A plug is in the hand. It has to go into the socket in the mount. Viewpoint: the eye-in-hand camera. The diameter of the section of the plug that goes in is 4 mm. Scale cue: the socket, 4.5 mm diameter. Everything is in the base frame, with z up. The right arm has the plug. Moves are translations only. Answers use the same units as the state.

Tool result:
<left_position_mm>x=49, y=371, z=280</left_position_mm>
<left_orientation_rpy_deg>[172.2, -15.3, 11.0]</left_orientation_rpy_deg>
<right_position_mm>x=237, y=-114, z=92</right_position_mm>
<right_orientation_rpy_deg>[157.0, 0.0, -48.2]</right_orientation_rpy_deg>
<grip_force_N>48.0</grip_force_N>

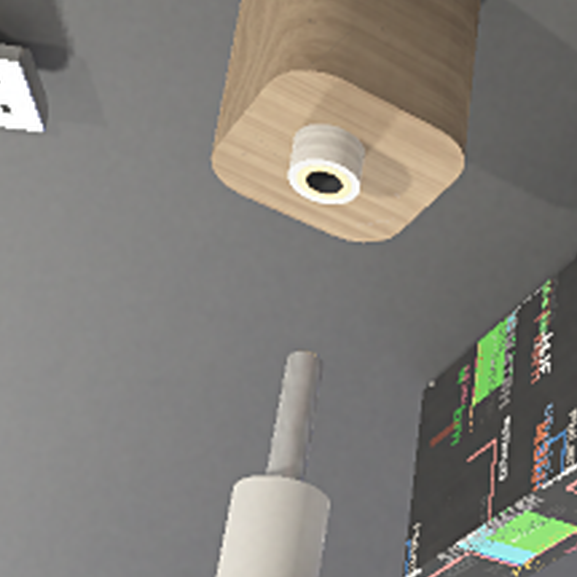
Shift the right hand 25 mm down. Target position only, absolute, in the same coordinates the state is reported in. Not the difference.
x=237, y=-114, z=67

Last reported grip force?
48.0 N

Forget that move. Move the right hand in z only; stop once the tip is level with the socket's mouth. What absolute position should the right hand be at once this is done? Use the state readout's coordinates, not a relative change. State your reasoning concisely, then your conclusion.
Now at x=237, y=-114, z=92
Move by x=0, y=0, z=-26
x: 237 + 0 = 237
y: -114 + 0 = -114
z: 92 - 26 = 66
Final answer: x=237, y=-114, z=66
